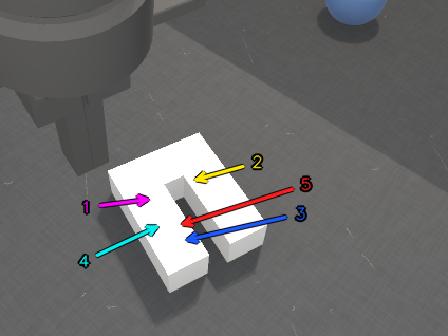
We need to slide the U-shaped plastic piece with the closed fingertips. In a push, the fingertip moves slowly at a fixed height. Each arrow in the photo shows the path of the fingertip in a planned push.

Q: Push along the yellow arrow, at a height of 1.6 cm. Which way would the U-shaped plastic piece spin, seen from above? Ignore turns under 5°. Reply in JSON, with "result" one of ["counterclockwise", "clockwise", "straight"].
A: {"result": "counterclockwise"}
